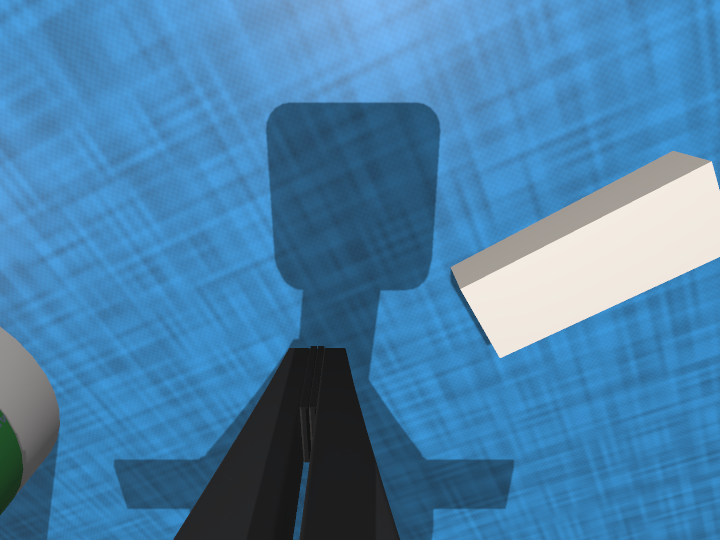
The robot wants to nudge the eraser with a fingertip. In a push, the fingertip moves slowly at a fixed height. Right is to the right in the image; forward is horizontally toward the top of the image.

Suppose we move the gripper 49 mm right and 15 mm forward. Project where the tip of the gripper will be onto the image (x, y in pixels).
(531, 315)

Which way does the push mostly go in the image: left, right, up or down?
right

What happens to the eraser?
It slides, and turns counterclockwise by about 10° (seen from above).

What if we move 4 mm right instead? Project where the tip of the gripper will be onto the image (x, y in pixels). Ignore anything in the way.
(335, 370)
